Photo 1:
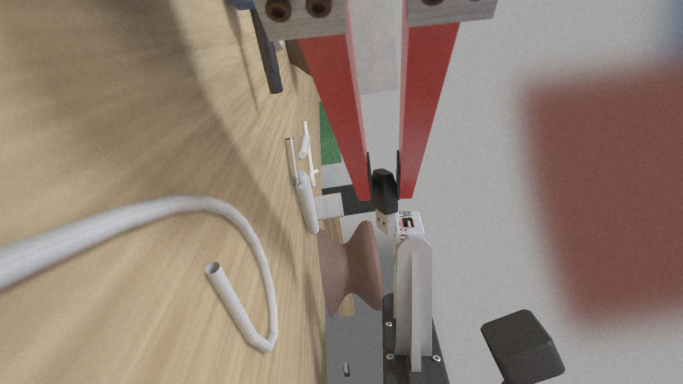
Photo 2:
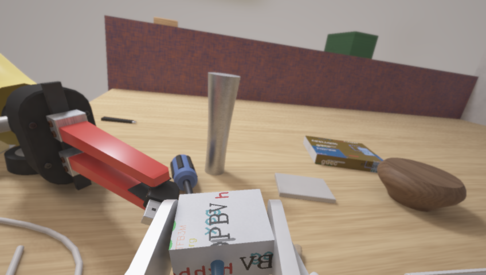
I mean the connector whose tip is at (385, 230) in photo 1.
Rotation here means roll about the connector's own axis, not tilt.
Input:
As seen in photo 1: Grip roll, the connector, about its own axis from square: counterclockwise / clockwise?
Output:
counterclockwise
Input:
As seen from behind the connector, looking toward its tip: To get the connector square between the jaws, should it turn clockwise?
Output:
yes
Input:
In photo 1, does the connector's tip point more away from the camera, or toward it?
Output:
away
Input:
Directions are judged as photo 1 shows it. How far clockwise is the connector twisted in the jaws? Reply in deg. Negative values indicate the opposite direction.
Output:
-28
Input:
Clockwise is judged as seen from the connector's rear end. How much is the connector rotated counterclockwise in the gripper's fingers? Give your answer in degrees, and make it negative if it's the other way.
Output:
28
